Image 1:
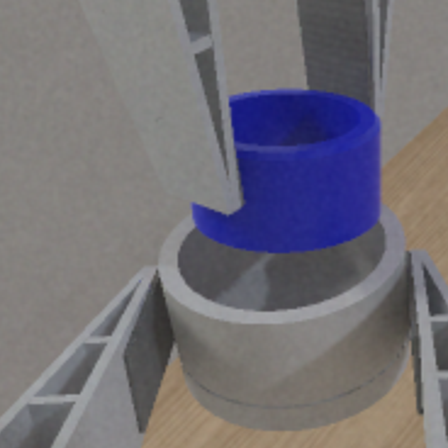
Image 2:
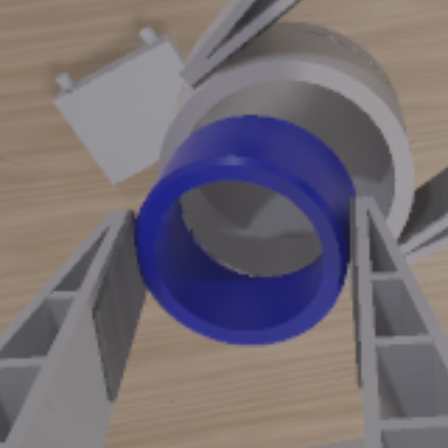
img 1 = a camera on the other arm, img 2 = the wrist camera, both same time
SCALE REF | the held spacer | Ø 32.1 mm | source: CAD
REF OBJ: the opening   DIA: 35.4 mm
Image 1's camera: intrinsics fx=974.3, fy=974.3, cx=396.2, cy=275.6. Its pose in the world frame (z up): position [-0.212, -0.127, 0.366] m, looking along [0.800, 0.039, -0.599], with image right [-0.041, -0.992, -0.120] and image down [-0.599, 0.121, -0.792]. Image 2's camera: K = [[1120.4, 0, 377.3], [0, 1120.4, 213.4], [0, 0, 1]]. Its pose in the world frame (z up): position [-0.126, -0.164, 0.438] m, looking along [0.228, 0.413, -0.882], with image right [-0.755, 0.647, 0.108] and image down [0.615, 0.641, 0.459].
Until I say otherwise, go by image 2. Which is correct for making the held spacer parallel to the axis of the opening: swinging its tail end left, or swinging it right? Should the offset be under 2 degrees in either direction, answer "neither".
right

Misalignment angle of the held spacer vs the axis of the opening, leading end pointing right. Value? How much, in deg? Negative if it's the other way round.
8

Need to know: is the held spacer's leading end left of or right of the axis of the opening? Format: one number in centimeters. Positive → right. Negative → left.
-0.43

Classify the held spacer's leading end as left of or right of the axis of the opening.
left

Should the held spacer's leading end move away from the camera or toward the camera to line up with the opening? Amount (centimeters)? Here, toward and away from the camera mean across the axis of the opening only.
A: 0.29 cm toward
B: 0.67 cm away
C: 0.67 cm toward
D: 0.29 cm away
A

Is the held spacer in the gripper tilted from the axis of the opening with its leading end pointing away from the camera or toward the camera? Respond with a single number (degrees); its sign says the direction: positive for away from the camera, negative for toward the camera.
-3
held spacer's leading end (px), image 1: [287, 209]
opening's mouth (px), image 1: [282, 245]
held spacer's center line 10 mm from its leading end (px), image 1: [285, 155]
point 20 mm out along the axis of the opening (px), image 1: [267, 141]
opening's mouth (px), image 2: [287, 184]
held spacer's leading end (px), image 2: [258, 208]
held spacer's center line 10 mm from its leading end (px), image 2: [247, 237]
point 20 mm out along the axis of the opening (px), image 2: [284, 237]
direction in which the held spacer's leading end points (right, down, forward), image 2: [0.09, -0.45, 0.89]
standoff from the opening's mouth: 0.40 cm
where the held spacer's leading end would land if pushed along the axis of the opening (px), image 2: [259, 198]
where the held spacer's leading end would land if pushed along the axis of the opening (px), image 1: [290, 229]
